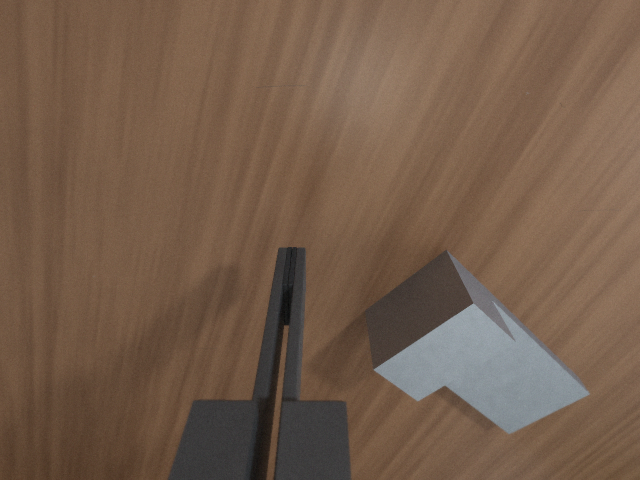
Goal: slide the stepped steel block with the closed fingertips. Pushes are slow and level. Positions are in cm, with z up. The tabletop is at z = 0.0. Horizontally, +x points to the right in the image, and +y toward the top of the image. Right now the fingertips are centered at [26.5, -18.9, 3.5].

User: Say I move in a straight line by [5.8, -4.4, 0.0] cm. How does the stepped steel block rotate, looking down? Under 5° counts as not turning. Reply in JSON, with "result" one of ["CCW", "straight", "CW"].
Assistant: {"result": "straight"}
